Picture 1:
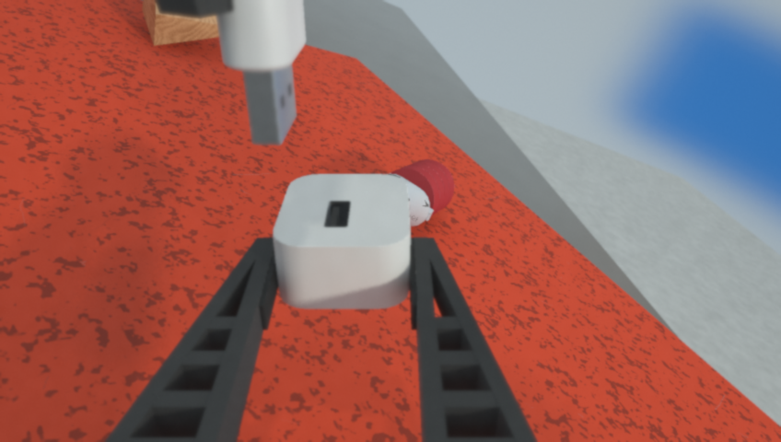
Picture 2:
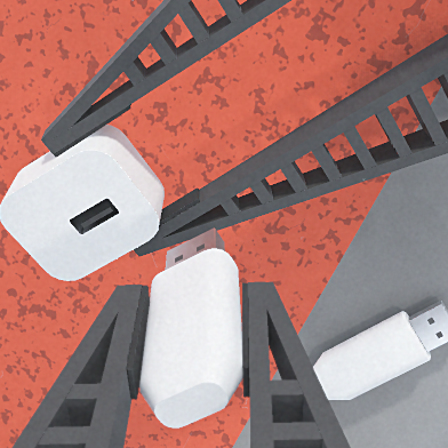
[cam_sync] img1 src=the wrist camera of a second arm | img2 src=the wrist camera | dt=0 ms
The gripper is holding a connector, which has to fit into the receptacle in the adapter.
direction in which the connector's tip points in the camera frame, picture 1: [0.00, 0.85, 0.52]
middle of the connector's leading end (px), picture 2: (195, 247)
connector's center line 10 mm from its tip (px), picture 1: (268, 67)
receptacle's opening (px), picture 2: (94, 216)

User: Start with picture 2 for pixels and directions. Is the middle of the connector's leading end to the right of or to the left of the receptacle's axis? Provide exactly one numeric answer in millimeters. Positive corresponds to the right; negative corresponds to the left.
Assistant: 24.4

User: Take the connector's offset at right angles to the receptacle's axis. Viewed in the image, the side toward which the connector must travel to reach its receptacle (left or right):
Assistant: Left

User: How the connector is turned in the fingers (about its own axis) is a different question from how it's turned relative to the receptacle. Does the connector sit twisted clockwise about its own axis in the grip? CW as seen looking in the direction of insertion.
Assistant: no
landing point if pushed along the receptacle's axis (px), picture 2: (201, 181)

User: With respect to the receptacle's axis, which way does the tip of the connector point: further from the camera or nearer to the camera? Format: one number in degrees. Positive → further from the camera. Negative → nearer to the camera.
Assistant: 2

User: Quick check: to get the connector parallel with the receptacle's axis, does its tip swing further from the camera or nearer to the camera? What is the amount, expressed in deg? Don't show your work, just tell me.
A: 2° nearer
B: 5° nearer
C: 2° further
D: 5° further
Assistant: A

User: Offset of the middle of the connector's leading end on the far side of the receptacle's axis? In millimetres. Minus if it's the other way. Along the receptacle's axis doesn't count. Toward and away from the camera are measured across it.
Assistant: -17.0
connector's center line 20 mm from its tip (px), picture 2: (194, 300)
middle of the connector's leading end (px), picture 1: (275, 130)
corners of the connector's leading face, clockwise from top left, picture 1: (270, 115), (296, 116), (281, 146), (251, 145)
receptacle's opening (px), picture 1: (337, 213)
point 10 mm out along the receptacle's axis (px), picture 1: (335, 173)

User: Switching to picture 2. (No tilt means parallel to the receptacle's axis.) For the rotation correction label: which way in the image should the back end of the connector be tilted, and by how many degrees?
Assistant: Left, 2°

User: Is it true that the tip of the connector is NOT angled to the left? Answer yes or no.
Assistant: no
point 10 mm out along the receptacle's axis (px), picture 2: (87, 237)
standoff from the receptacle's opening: 30.5 mm
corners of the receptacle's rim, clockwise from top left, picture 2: (68, 220), (107, 197), (120, 212), (81, 235)
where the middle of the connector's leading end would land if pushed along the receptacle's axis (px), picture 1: (291, 288)

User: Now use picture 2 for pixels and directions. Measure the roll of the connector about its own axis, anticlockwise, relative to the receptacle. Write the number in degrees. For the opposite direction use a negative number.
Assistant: -3

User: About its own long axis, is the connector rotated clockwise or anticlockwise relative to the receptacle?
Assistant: clockwise

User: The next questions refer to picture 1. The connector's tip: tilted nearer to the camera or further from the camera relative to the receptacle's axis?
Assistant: further
